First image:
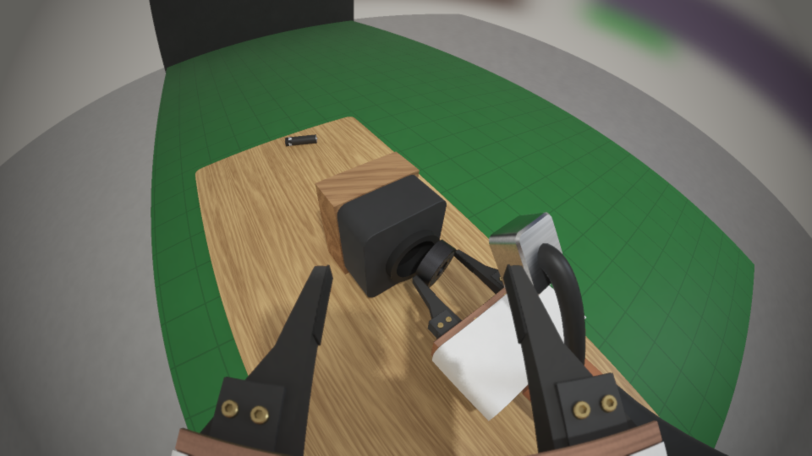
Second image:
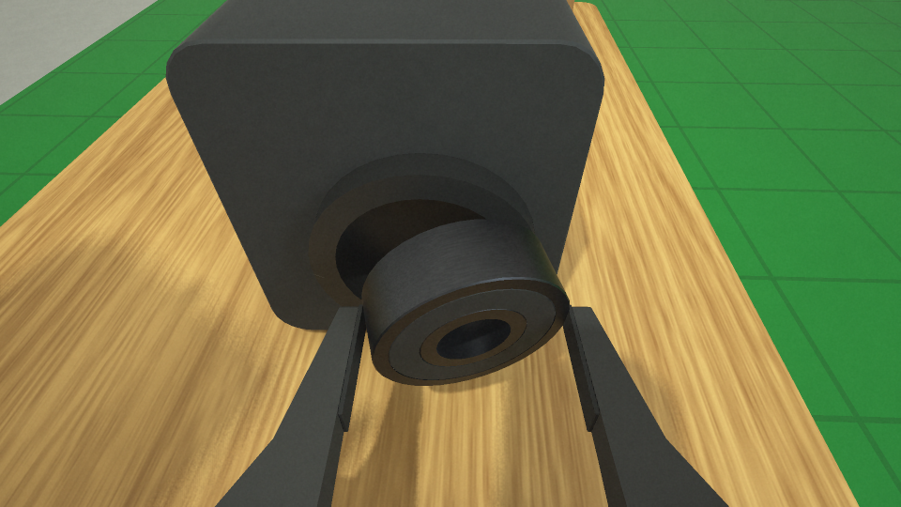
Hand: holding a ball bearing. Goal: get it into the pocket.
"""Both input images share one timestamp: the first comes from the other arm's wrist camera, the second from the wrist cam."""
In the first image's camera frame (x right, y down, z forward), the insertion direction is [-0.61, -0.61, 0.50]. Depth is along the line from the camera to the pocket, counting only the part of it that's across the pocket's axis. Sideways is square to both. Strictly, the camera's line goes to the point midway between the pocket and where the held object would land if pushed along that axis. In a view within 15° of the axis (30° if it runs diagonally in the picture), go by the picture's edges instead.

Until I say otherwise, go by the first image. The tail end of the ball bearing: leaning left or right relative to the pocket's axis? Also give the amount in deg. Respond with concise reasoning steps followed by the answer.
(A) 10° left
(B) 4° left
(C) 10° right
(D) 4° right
Leading end at (428, 259)
10 mm back along its center line: (438, 266)
If it were straight, that would be at (436, 267)
The difference has a component of 2.1 px right
At about 1.16 px/mm, that's 2.1 / 1.16 = 1.8 mm
Its tail end leans asin(1.8 / 10) = 10° that way, so its leading end points left
So: C
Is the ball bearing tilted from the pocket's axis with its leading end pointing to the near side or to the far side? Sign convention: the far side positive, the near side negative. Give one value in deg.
-13
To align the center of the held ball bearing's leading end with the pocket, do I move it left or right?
left
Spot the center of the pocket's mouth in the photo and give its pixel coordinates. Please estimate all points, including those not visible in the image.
(416, 259)
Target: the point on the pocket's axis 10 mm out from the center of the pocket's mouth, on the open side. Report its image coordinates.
(423, 267)
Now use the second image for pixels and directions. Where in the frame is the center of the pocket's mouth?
(424, 267)
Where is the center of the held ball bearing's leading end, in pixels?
(455, 284)
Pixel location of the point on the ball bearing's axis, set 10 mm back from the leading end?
(468, 322)
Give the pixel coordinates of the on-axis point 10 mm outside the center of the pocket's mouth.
(422, 300)
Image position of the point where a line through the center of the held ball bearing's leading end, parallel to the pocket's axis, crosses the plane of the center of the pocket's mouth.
(455, 258)
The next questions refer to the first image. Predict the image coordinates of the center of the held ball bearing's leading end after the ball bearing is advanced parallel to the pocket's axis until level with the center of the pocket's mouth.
(423, 253)
